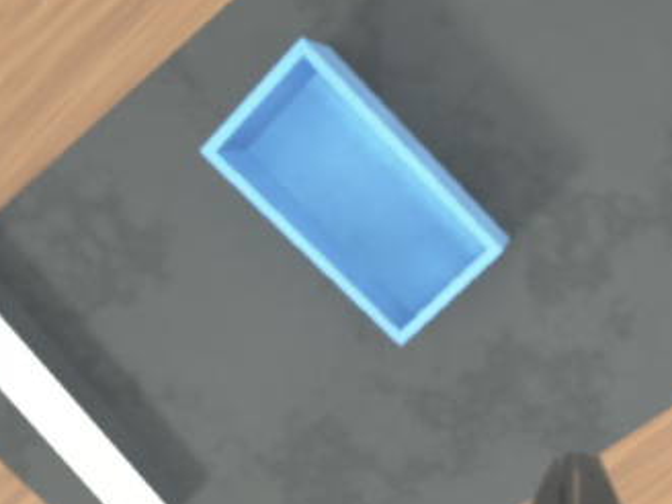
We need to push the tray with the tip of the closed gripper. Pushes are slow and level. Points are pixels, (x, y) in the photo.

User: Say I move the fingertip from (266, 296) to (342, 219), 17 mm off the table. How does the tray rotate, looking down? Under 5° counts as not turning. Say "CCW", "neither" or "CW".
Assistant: neither
